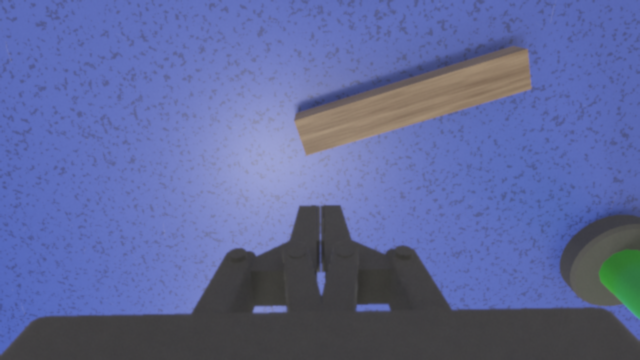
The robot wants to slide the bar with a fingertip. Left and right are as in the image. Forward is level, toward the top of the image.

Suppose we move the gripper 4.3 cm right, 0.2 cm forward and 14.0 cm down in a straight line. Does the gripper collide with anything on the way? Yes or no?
No
